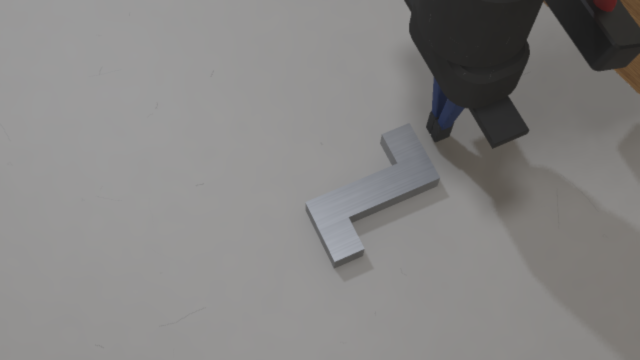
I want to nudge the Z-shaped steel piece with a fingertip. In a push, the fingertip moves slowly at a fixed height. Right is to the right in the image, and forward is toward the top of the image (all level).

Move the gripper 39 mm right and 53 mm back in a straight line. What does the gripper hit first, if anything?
Nothing
